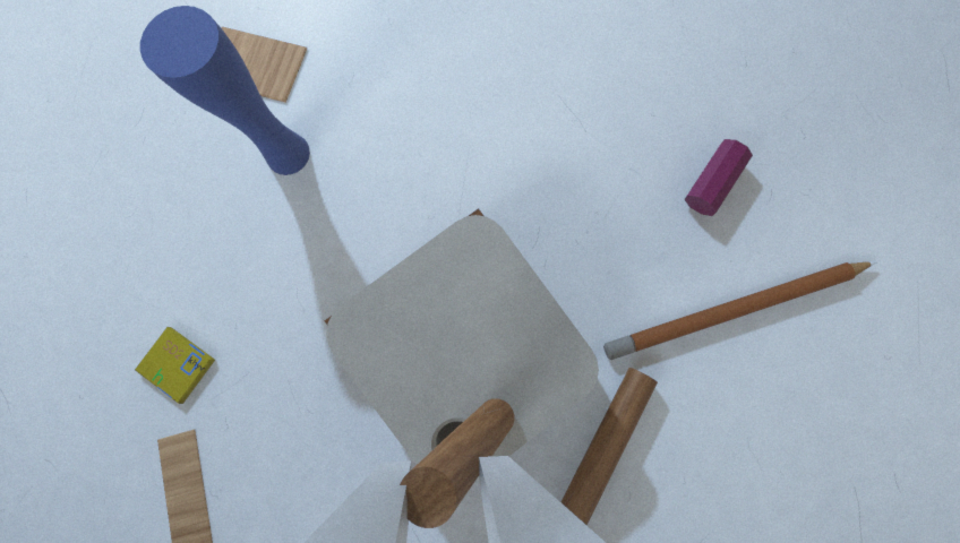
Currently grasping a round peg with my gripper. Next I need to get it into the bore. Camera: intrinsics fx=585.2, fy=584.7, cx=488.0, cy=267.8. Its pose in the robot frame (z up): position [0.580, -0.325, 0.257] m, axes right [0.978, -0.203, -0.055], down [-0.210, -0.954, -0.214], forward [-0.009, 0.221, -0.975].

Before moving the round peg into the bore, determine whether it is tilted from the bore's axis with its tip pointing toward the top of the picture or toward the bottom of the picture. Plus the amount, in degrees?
0°
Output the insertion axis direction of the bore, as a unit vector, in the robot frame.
[-0.10, 0.20, -0.97]
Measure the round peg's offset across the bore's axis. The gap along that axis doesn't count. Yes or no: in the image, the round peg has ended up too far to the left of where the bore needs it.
No
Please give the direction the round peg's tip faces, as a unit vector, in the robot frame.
[0.17, 0.14, -0.98]
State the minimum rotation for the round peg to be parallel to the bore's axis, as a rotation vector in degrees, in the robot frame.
[4, 15, 3]
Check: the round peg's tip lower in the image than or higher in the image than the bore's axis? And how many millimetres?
Higher, 9.5 mm
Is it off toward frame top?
Yes
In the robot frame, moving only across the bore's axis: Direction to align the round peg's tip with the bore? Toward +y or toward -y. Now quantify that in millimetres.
-y, 6.6 mm
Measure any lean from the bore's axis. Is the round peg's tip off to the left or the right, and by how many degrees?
The right, 16°
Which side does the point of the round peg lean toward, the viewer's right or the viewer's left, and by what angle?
The viewer's right, 16°
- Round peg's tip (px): (496, 417)
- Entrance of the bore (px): (457, 443)
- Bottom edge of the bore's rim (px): (457, 465)
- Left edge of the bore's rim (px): (435, 444)
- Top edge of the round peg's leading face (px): (496, 398)
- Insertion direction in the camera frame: [-0.08, 0.03, 1.00]
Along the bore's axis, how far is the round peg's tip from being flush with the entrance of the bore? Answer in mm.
Unclear from nearly end-on: probably 0 to 12 mm. A look from the side would settle it.
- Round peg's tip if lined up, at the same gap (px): (457, 445)
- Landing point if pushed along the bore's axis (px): (495, 415)
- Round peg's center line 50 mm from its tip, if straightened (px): (514, 458)
